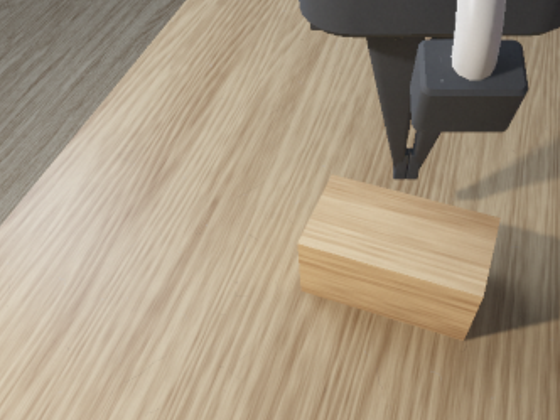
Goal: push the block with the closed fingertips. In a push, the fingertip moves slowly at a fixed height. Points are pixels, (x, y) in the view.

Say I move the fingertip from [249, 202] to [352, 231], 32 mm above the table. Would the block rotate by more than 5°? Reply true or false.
false
